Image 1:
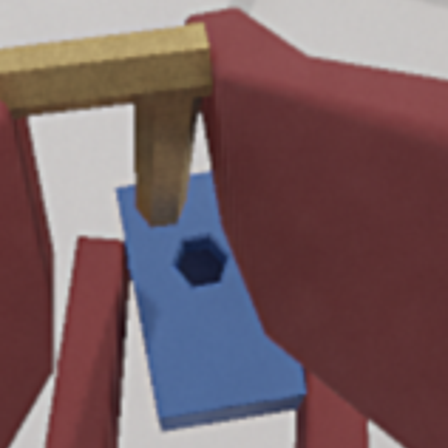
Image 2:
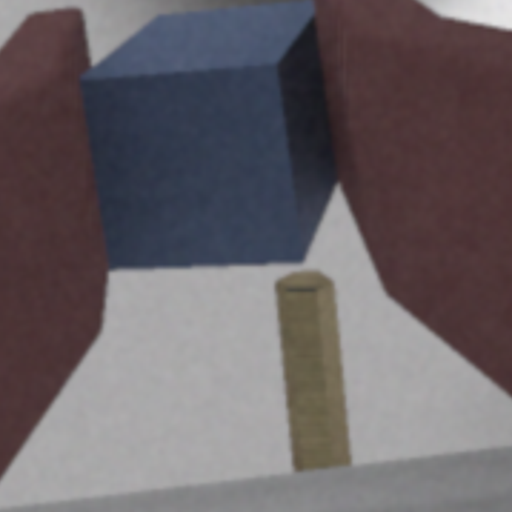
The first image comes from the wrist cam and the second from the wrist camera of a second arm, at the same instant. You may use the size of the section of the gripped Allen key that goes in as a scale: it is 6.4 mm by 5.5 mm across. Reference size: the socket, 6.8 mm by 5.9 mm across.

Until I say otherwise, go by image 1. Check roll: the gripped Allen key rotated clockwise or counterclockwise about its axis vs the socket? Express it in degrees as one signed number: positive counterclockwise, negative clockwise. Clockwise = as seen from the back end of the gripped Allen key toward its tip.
-3

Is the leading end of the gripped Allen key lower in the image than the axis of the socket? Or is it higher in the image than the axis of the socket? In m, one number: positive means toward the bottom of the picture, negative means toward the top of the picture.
-0.005

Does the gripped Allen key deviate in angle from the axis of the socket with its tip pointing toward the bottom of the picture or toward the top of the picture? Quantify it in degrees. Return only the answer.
up, 1 degree

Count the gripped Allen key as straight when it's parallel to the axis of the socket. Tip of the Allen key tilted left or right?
Left

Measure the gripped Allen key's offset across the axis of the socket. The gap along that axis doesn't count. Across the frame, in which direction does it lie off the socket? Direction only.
left

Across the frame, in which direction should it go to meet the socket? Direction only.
right
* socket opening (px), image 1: (201,261)
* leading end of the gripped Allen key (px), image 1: (160,204)
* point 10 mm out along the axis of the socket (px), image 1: (201,245)
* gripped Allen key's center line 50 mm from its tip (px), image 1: (169,80)
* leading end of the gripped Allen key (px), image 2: (303,278)
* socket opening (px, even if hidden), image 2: (243,203)
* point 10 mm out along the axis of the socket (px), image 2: (257,297)
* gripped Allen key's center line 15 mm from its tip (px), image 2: (317,415)
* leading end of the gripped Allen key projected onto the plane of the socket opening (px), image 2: (290,183)
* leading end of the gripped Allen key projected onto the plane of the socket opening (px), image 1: (162,223)

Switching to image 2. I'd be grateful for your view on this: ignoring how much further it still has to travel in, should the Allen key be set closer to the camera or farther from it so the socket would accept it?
closer

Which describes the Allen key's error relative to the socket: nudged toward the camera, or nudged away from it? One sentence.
It's nudged away from the camera.
